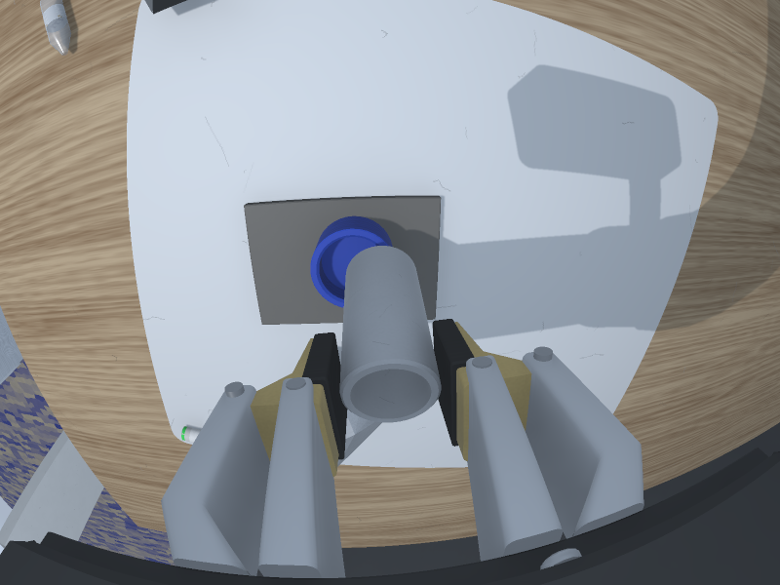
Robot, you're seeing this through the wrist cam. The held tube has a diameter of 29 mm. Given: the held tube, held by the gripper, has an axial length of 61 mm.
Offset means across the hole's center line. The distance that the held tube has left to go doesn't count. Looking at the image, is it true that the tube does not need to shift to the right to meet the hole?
Yes

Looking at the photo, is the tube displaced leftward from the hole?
No

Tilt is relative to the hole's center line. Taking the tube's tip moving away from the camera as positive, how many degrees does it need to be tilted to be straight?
10.5°

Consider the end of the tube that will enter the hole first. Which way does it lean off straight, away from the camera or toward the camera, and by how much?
Toward the camera, 10.5°

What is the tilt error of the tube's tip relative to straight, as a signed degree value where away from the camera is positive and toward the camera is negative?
-10.5°
